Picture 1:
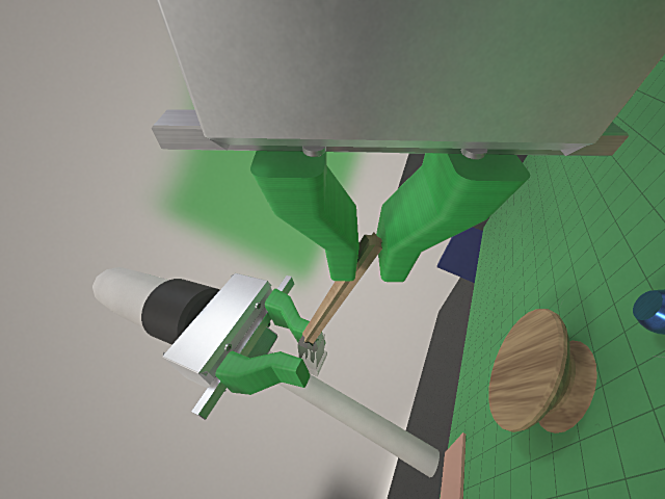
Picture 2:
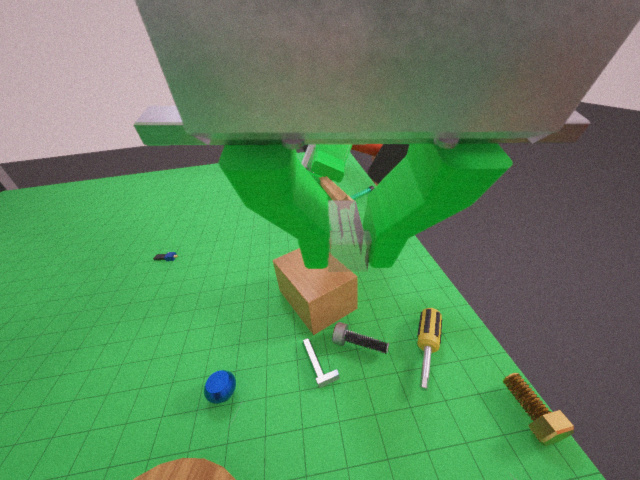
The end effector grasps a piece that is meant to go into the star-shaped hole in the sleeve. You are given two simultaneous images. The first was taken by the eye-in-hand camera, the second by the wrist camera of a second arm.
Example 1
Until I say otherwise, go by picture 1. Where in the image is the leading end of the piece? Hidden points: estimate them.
(308, 337)

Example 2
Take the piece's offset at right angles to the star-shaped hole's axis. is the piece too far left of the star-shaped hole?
yes

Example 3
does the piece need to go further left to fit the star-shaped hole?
no

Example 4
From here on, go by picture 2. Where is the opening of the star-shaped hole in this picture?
(341, 211)

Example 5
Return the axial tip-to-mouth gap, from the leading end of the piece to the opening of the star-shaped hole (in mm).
7.7 mm

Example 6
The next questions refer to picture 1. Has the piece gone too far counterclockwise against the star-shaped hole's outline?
Yes

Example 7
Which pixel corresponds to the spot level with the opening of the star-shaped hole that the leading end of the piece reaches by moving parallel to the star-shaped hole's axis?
(309, 343)

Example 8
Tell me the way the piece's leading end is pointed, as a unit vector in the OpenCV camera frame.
[-0.34, 0.63, 0.70]

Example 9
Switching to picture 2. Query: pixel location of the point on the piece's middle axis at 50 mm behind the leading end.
(329, 186)

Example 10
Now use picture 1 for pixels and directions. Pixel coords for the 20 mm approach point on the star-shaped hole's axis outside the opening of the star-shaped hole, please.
(310, 321)

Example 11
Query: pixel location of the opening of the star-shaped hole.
(311, 339)

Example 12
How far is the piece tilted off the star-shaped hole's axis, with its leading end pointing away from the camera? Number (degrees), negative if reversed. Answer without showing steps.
+3.4

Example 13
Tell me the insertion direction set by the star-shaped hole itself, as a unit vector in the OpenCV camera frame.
[-0.04, 0.69, 0.72]

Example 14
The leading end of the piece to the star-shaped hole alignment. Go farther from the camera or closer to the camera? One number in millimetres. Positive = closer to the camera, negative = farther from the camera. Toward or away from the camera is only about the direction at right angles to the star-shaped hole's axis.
-2.5

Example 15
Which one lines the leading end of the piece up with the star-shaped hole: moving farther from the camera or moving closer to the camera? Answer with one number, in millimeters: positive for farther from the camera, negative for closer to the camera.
+2.5

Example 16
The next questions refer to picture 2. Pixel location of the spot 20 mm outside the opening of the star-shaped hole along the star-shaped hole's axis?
(337, 191)

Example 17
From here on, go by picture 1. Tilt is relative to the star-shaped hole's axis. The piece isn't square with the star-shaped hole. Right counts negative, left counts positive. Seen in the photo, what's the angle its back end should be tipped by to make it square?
17.4°

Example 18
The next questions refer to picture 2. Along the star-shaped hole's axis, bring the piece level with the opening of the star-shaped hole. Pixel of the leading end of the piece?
(347, 211)

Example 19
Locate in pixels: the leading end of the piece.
(345, 203)

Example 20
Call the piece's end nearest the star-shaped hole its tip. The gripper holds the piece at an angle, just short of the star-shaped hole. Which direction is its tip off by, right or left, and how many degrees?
Right, 8.8 degrees

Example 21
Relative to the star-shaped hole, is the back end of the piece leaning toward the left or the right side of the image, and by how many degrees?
Toward the left side, 8.8 degrees
